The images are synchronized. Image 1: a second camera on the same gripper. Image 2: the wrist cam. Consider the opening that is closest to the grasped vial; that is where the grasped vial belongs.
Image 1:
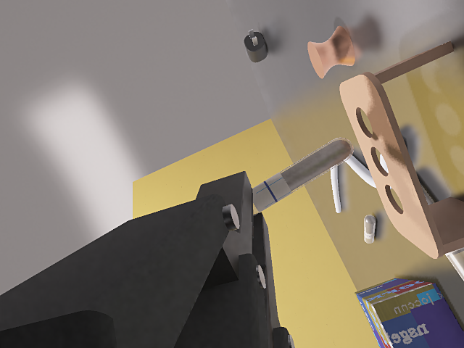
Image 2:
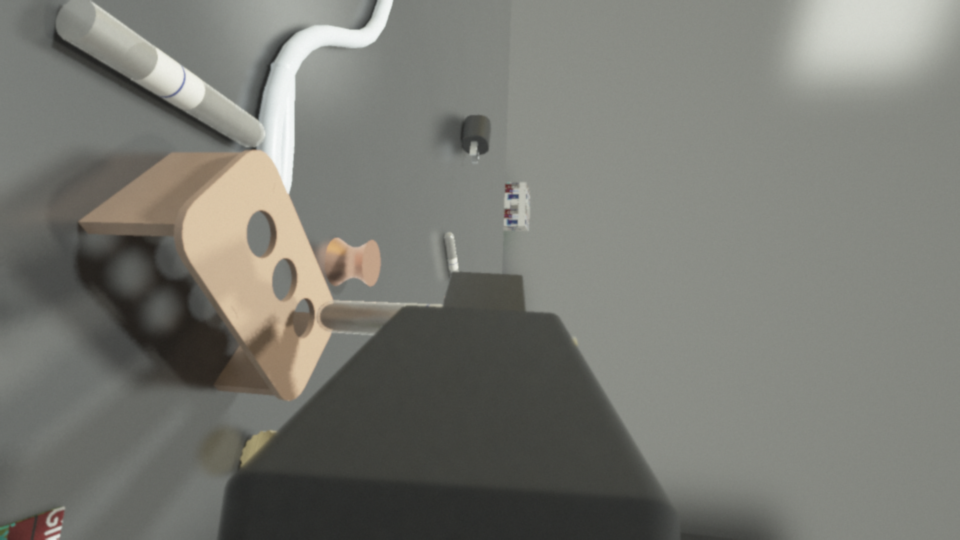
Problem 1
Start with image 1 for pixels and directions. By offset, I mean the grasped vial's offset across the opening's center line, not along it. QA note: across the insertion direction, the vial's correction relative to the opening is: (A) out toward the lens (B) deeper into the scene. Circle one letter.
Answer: B
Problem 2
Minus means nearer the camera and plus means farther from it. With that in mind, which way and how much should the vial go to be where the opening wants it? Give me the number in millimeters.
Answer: +2 mm
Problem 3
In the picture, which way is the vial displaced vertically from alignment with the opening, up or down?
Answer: Down
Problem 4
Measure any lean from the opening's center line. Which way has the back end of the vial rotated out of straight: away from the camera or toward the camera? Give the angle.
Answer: Toward the camera, 4.6°
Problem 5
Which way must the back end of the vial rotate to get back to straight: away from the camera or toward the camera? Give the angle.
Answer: Away from the camera, 4.6°
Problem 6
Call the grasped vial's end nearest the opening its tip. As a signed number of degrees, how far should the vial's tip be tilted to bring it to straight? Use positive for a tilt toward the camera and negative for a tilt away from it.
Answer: +4.6°
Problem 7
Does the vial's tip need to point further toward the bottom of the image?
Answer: Yes
